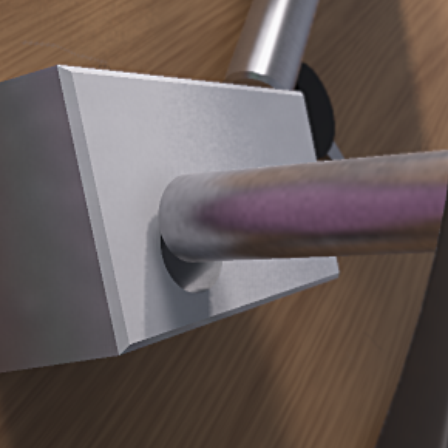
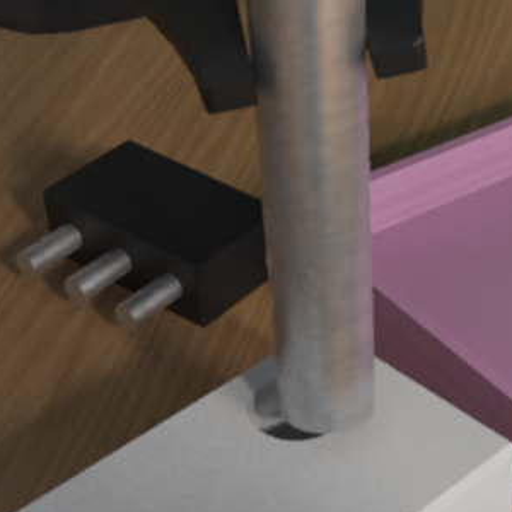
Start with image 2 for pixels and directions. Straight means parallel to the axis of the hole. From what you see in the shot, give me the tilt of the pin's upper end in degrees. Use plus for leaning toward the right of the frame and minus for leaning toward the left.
-2°
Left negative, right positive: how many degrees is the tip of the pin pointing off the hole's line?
2°
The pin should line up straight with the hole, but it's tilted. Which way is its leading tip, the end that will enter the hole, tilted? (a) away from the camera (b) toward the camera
b
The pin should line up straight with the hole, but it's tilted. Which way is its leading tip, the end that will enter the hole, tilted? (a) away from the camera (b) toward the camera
b
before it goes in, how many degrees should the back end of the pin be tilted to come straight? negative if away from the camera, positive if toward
+7°
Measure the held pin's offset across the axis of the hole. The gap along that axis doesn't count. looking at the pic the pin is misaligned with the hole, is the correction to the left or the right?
to the left
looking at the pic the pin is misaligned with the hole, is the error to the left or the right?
to the right
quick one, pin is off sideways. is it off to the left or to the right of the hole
to the right
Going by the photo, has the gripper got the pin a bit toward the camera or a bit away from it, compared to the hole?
A bit toward the camera, 2 mm.
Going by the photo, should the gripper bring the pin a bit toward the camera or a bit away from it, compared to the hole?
A bit away from the camera, 2 mm.
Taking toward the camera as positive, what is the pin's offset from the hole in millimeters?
2 mm
